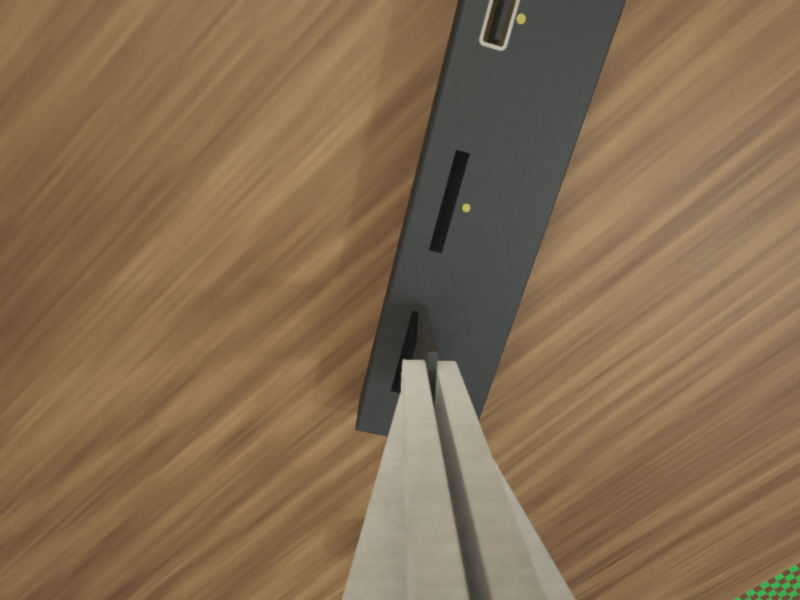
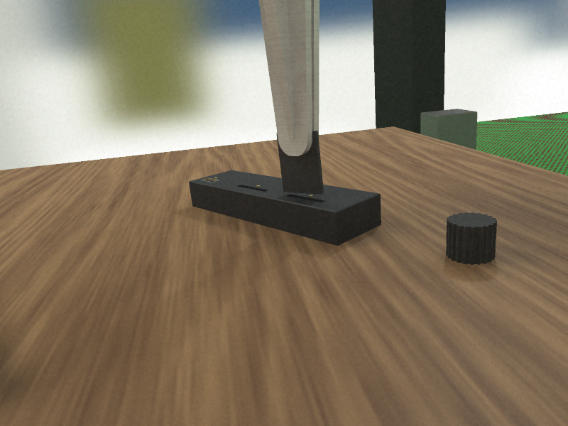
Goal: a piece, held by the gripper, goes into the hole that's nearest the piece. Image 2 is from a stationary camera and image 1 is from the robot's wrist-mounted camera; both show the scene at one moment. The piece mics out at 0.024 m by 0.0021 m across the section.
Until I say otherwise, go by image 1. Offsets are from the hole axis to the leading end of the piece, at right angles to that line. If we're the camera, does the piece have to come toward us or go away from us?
away from us
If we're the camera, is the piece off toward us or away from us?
toward us
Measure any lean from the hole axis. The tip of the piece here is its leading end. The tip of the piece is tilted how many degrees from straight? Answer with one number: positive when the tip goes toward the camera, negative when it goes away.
-2°
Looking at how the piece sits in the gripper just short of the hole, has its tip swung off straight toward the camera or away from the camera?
Its tip has swung 2° away from the camera.
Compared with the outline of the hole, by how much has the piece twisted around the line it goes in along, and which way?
Anticlockwise, 11°.
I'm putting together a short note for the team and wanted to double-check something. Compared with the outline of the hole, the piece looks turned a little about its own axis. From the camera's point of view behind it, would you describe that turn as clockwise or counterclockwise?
Counterclockwise
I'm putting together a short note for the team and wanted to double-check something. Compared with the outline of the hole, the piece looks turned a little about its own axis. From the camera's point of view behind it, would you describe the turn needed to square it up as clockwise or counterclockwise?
Clockwise
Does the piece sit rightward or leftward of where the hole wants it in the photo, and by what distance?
Rightward, 3.8 mm
